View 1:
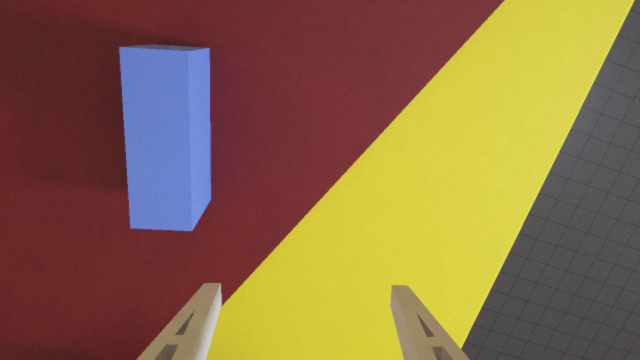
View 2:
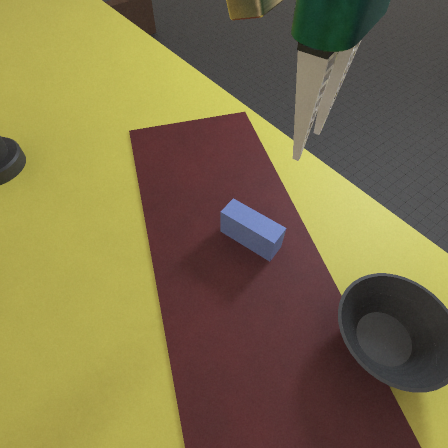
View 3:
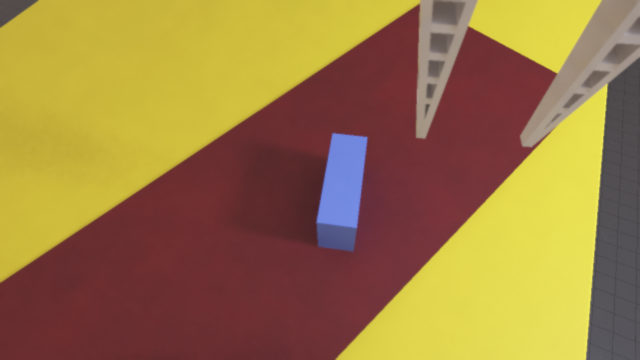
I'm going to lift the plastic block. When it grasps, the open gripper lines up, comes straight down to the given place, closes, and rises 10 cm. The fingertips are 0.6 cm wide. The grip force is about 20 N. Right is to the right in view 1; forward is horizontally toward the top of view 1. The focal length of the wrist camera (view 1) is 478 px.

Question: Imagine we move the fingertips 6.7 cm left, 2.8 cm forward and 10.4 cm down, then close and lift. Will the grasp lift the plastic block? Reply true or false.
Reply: true

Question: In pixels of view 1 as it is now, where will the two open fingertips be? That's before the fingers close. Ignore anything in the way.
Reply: (109, 119) and (209, 121)

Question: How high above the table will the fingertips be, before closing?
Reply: 1.6 cm

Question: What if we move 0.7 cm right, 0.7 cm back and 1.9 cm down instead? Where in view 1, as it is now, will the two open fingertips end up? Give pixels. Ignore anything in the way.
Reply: (255, 281) and (402, 282)

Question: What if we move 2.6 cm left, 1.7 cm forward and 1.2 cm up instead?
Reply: (94, 257) and (291, 259)
